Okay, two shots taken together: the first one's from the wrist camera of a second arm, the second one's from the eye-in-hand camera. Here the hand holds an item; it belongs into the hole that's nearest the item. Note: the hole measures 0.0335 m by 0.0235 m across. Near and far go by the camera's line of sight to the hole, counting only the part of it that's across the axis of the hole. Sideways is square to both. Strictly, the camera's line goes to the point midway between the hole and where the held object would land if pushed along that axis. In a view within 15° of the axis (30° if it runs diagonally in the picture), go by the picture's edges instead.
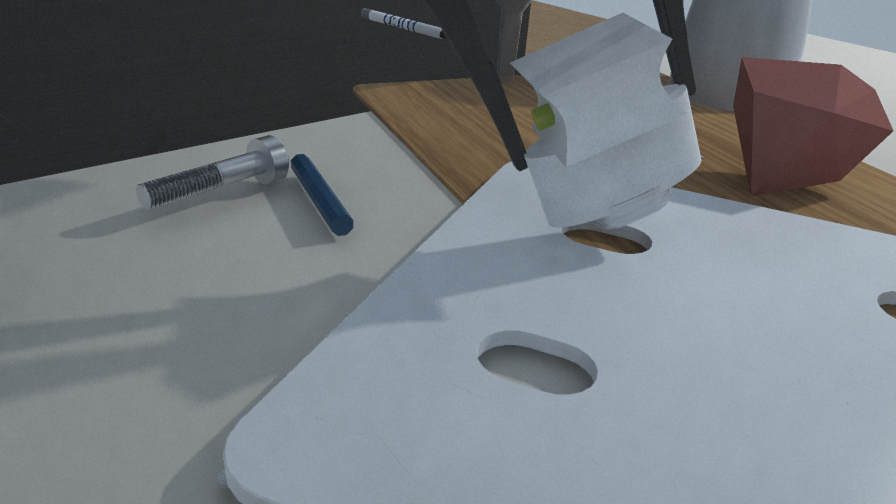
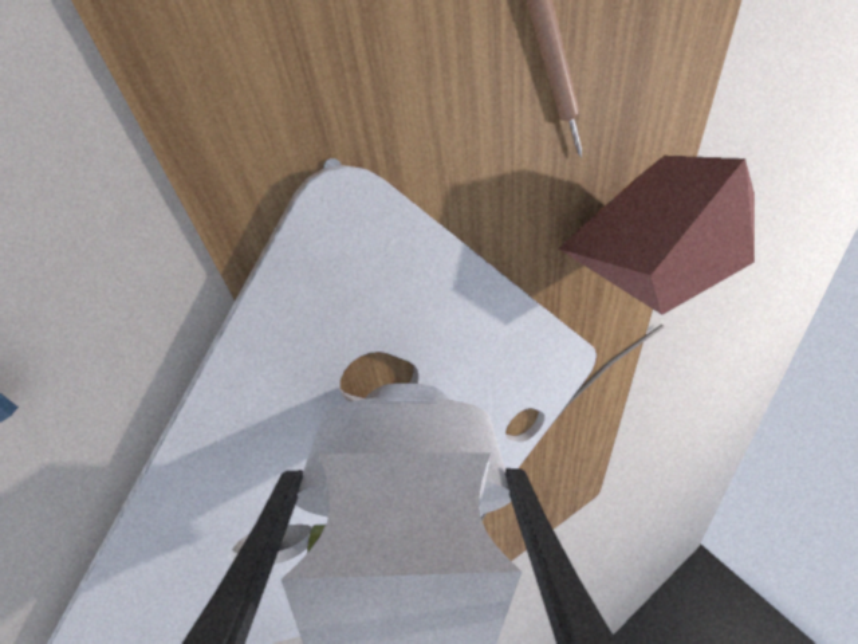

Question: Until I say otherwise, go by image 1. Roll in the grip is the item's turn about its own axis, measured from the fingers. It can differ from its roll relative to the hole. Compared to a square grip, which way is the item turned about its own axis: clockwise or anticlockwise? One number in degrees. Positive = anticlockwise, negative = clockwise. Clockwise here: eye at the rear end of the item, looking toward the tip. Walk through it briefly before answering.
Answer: Across its tip, its midline runs from (590, 223) to (666, 189)
Square in the fingers, that would run from (590, 223) to (666, 189)
So it's rolled about 0°
Final answer: 0
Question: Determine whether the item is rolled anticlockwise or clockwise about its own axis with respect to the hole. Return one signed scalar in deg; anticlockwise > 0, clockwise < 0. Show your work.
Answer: Across its tip, its midline runs from (590, 223) to (666, 189)
Matched to the hole, that would run from (588, 209) to (670, 202)
So it's rolled about 35° anticlockwise
Final answer: 35
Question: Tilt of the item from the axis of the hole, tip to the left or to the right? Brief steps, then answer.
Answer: Tip at (628, 206)
50 mm back along its center line: (593, 80)
If it were straight, that would be at (656, 66)
The difference has a component of 58.9 px to the left
At about 3.16 px/mm, that's 58.9 / 3.16 = 18.6 mm
Its rear end leans asin(18.6 / 50) = 22° that way, so its tip points to the right
Final answer: Right
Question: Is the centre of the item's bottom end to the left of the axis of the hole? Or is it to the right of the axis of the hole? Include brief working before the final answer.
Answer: Tip at (628, 206), hole at (606, 234)
Gap along the axis ≈ 13.0 mm
Pushed straight in, it lands at (621, 238)
Its miss has a component of 15.8 px to the right
Scale that way ≈ 2.79 px/mm
Offset = 15.8 / 2.79 = 5.7 mm
Final answer: Right
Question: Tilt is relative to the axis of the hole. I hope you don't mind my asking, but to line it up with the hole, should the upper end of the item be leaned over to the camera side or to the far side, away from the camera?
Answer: Far side
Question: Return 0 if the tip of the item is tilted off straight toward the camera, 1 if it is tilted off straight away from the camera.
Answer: 1
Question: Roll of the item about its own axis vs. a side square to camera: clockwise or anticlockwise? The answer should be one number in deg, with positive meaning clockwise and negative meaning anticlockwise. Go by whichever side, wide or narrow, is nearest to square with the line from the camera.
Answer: -15
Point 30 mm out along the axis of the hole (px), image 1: (620, 158)
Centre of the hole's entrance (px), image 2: (381, 382)
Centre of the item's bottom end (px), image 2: (407, 406)
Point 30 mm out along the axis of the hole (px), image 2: (415, 438)
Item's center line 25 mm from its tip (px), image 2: (406, 466)
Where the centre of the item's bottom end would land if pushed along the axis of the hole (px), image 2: (393, 385)
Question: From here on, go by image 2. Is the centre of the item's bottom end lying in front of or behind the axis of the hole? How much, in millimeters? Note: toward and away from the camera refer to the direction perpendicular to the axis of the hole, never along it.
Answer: Behind, 4.7 mm
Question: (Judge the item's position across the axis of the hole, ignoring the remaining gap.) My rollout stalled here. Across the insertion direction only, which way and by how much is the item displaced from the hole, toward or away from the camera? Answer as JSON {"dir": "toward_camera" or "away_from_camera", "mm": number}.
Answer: {"dir": "away_from_camera", "mm": 4.7}
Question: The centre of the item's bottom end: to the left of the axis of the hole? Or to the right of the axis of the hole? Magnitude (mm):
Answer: Right, 3.1 mm
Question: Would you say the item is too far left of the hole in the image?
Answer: No
